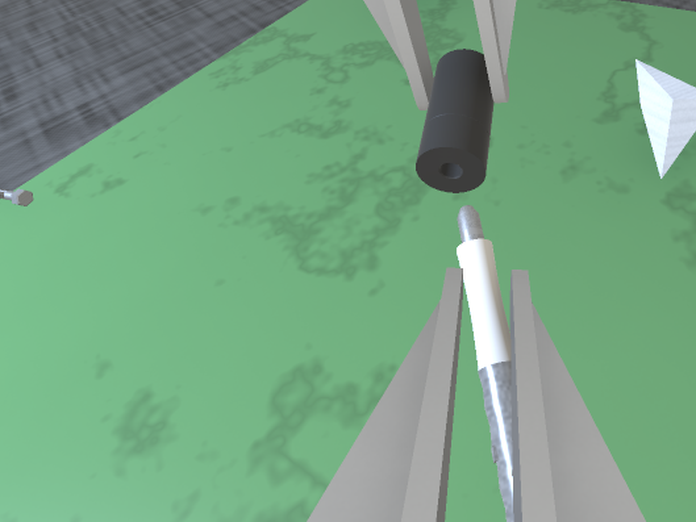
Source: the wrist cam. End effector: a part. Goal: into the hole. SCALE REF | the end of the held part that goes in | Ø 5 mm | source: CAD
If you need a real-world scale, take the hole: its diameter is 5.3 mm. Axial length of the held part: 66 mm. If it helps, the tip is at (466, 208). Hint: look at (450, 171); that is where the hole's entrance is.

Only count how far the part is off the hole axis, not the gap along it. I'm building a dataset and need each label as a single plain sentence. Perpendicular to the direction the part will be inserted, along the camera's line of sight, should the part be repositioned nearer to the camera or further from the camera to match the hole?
It should be repositioned further from the camera.
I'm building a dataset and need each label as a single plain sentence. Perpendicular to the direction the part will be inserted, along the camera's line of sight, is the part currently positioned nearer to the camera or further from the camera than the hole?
It is positioned nearer to the camera.
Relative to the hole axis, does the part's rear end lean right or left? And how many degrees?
17 degrees right
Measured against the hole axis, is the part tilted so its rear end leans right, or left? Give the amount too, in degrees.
17 degrees right
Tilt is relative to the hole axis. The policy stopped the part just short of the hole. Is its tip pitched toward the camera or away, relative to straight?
Its tip is pitched toward the camera.
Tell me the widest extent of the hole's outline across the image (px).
22
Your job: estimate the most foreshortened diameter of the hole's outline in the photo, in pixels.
14
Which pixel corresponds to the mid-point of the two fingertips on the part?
(487, 280)
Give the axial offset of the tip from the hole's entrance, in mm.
11
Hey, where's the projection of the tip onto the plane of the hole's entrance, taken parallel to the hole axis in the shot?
(471, 171)
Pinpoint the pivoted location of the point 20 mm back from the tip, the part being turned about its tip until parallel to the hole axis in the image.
(456, 287)
